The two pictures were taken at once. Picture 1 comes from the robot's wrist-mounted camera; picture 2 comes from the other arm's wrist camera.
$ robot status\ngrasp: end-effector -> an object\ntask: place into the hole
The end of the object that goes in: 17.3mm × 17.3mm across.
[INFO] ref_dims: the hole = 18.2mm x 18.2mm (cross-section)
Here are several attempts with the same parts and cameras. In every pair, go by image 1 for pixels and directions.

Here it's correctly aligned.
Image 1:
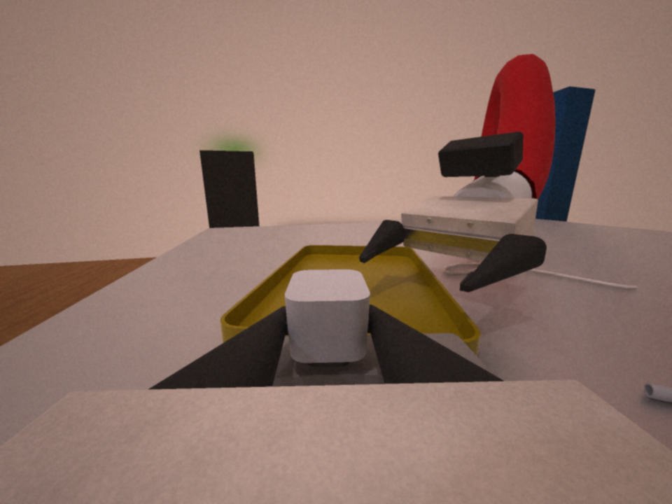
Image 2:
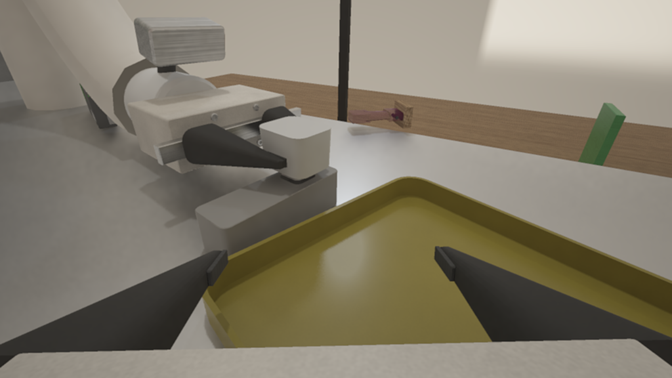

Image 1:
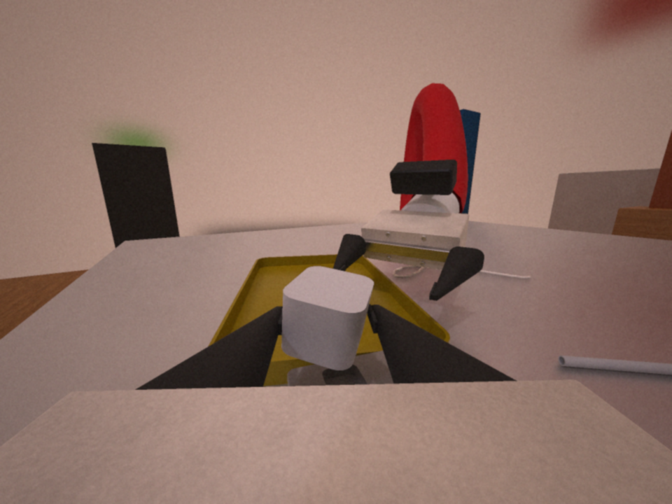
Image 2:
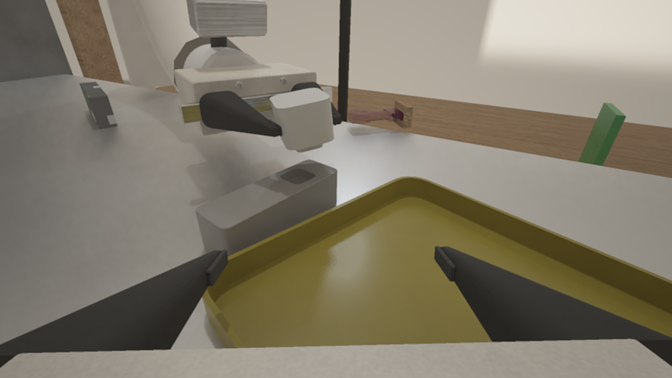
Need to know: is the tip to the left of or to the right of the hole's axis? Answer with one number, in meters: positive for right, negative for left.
-0.0092
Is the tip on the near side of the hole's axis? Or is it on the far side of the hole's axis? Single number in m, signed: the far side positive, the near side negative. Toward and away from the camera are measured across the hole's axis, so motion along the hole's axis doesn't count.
-0.0024
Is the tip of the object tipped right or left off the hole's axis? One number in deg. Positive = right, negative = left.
-8
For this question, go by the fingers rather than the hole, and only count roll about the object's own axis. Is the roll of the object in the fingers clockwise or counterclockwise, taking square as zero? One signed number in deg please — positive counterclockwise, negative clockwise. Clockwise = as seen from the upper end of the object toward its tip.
-17
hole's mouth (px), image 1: (344, 378)
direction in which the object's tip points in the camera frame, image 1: [-0.13, 0.94, 0.32]

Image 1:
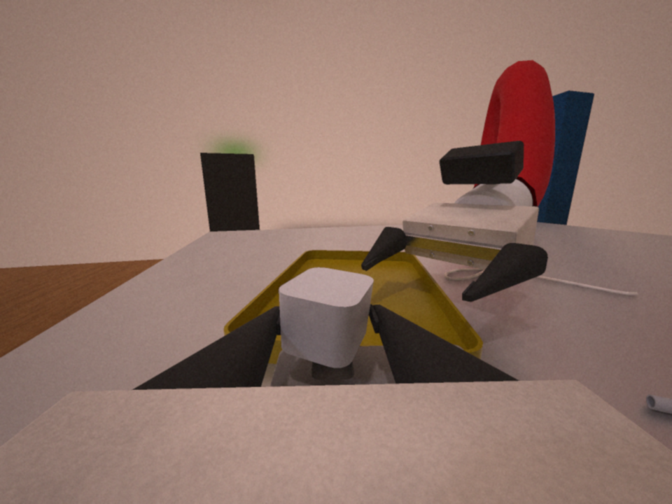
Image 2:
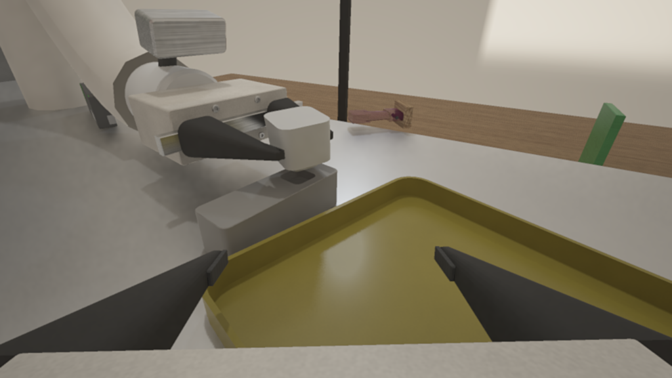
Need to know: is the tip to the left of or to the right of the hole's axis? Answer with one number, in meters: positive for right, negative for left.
-0.0028
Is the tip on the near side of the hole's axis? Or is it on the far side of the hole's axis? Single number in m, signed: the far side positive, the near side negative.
0.0010
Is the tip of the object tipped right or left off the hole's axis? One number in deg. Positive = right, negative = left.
-4
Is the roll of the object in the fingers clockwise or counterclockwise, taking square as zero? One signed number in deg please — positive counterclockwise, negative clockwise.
-22
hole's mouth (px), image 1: (332, 365)
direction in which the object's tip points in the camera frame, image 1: [-0.06, 0.96, 0.27]

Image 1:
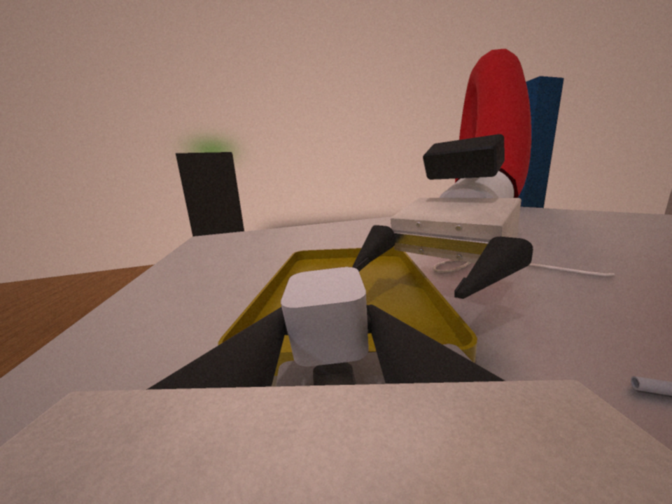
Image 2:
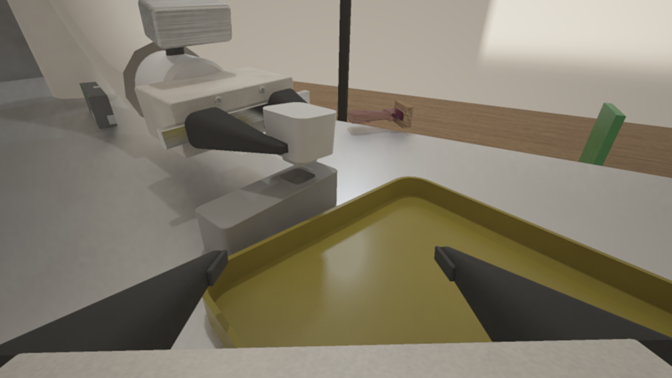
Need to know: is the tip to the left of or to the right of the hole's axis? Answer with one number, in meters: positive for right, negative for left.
0.0002
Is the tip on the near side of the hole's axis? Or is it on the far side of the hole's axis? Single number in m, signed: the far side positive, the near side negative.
0.0032
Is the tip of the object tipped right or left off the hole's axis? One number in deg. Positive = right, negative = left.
3
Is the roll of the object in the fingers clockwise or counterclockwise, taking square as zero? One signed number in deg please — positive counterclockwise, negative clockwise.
0
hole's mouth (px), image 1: (333, 377)
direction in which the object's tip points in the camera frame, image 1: [0.12, 0.95, 0.28]

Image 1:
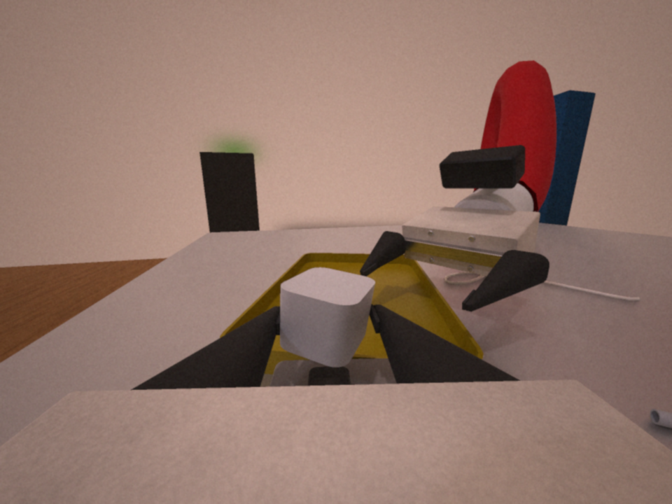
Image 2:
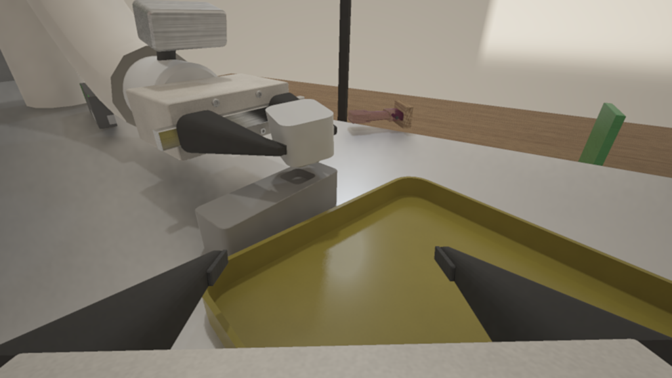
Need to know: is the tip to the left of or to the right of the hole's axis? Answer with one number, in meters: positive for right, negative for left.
-0.0019
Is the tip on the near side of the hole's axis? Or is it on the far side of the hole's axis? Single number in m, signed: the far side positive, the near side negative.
0.0046
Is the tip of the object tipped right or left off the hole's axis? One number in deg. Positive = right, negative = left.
-6
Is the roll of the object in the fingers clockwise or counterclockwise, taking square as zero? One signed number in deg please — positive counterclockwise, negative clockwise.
-24
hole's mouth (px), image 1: (329, 380)
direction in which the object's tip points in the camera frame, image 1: [-0.10, 0.96, 0.25]

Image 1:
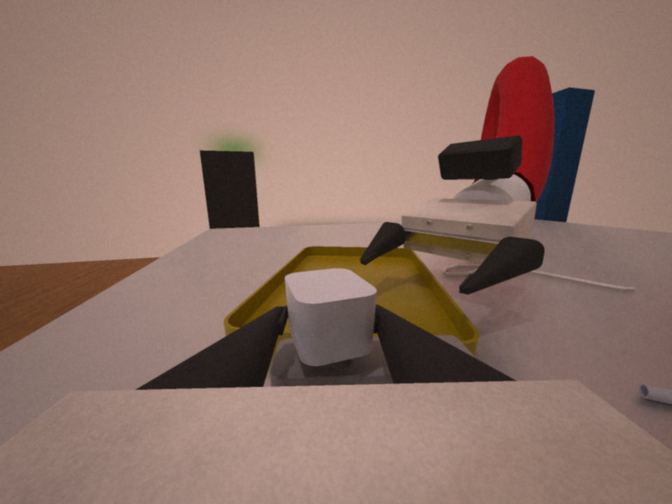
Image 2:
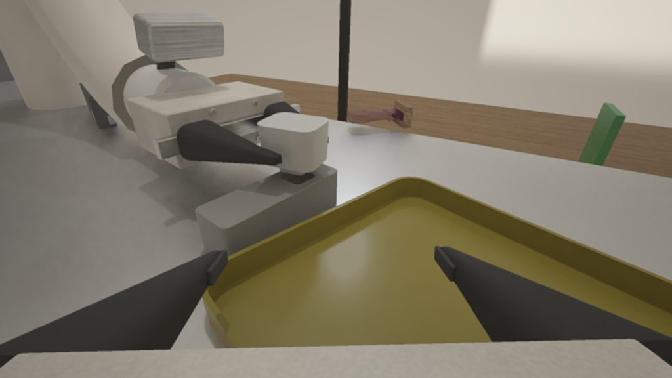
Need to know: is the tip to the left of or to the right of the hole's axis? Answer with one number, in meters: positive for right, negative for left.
-0.0010
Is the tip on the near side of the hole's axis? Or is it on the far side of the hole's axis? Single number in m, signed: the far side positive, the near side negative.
-0.0021
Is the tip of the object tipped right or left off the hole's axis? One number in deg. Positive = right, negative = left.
0
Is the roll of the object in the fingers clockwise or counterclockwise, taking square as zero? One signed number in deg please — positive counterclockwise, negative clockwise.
18
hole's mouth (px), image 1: (330, 354)
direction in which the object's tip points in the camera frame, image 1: [0.01, 0.97, 0.25]
